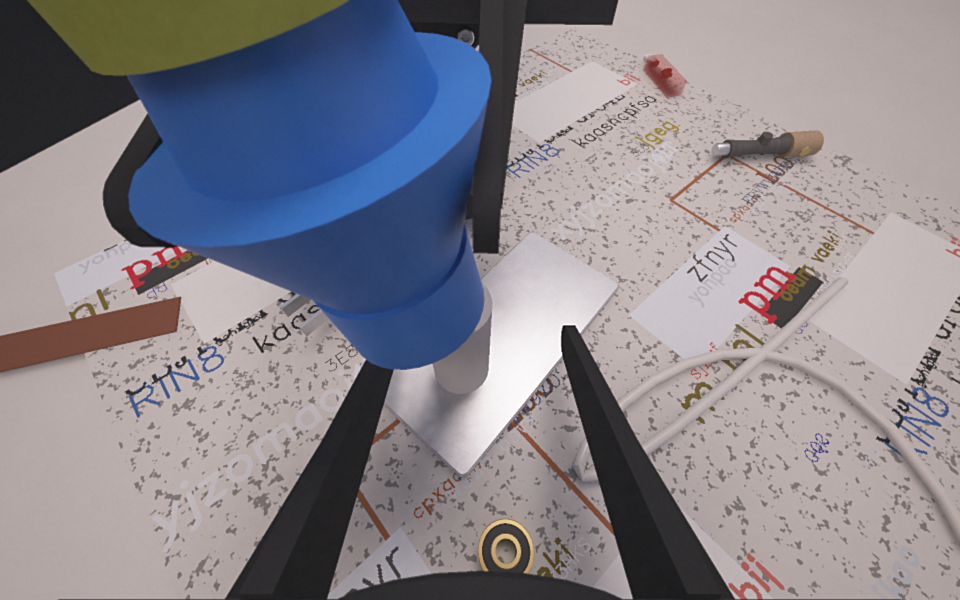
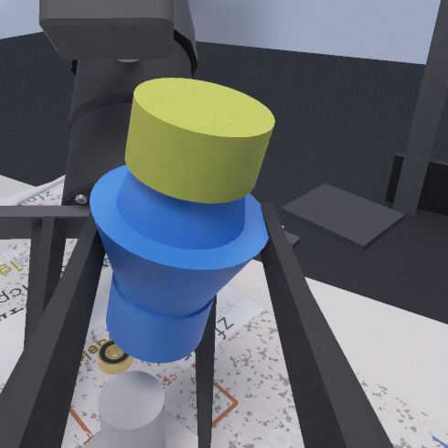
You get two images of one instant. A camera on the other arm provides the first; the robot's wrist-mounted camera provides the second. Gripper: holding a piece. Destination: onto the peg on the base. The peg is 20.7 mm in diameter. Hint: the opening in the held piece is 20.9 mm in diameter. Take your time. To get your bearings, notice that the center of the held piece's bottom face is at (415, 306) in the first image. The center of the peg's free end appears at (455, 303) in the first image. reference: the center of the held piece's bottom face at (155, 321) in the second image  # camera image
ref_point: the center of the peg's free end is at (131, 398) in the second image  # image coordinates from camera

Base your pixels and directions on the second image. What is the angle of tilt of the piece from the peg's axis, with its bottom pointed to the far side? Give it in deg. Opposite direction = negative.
+6
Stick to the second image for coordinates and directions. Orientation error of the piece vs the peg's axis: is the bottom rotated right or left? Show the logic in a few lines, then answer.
Bottom at (155, 321)
50 mm back along its center line: (185, 190)
If it were straight, that would be at (150, 181)
The difference has a component of 33.3 px right
At about 3.74 px/mm, that's 33.3 / 3.74 = 8.9 mm
Its top leans asin(8.9 / 50) = 10° that way, so its bottom points left
Answer: left
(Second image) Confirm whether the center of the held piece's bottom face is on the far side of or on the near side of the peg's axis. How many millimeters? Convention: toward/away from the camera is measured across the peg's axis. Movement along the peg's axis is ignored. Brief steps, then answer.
The second image: bottom at (155, 321), peg at (131, 398)
The first image: bottom at (415, 306), peg at (455, 303)
Let g be the gap along the axis, d the offset away from the second image's camera, and s the offset to the right in the second image
s ≈ 8.7 mm
In the second image it looks 20.9 mm out along the axis: 0.62 g + 0.79 d - 0.04 s = 20.9
In the first image it looks 0.2 mm out along the axis: 0.53 g - 0.85 d + 0.01 s = 0.2
Solving: g = 19.2 mm, d = 11.8 mm
Answer: far side, 11.8 mm
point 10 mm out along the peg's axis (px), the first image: (453, 283)
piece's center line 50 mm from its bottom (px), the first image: (289, 73)
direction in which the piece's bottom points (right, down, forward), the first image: [0.18, 0.59, 0.79]
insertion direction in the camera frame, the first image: [0.00, 0.53, 0.84]
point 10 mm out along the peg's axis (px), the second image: (129, 375)
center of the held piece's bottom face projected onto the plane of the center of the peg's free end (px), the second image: (156, 364)
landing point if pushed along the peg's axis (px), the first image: (425, 344)
